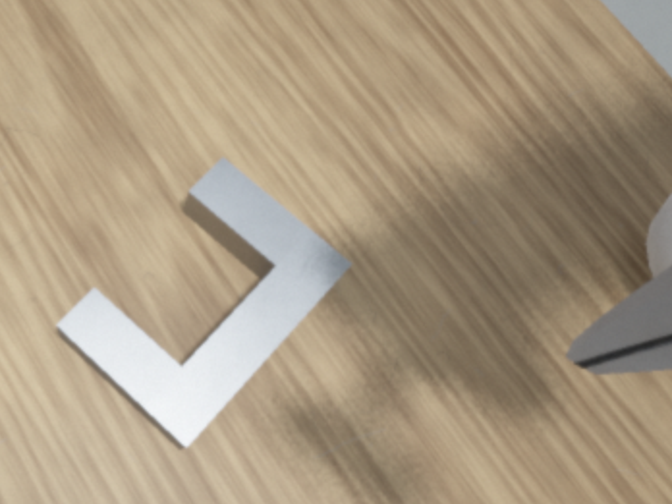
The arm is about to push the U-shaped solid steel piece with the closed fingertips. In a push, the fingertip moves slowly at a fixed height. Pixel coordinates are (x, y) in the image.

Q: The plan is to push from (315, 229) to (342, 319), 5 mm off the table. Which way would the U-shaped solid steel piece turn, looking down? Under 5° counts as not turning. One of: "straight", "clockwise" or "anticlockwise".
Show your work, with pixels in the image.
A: In the image, it goes mostly down.
The center of mass is at (214, 312). Projected to the push's height, it's at (211, 317).
The push's line passes right of the center of mass.
Pushing down, right of the center of mass, turns it clockwise.
Answer: clockwise
